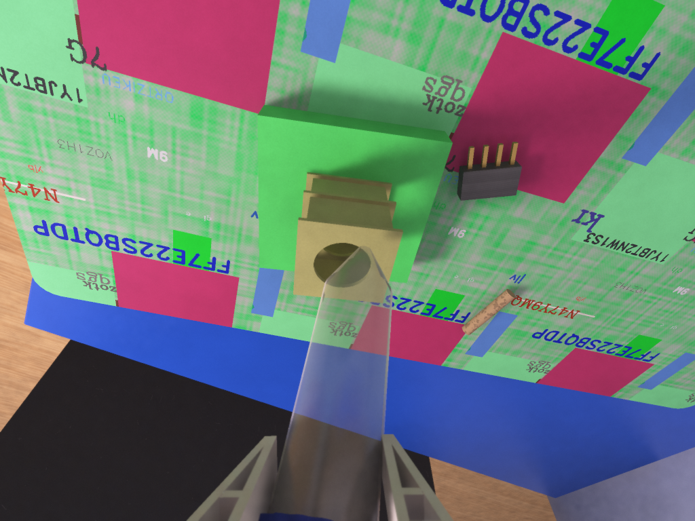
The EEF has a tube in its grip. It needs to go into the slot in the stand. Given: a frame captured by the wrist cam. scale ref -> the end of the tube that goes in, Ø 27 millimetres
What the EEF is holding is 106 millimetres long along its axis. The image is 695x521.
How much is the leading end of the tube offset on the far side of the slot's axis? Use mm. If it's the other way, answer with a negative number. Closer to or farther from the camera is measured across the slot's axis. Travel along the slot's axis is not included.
-15
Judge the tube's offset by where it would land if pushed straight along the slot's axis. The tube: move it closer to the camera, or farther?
Farther
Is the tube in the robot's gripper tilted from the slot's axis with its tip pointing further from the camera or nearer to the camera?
nearer
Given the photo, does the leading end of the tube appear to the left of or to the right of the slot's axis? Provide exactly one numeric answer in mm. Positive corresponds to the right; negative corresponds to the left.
10
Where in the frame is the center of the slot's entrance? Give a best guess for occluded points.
(342,266)
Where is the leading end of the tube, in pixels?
(364,251)
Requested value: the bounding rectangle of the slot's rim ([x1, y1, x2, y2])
[313, 242, 371, 287]
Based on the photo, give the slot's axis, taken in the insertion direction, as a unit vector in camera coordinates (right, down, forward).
[-0.01, -0.62, 0.79]
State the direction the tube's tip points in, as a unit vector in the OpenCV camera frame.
[0.14, -0.68, 0.72]
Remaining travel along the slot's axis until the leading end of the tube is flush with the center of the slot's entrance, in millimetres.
9 mm
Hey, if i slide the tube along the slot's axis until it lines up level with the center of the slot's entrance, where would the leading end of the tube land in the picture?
(363,240)
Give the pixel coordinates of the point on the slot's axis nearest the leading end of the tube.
(342,277)
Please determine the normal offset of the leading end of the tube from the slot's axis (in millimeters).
18 mm
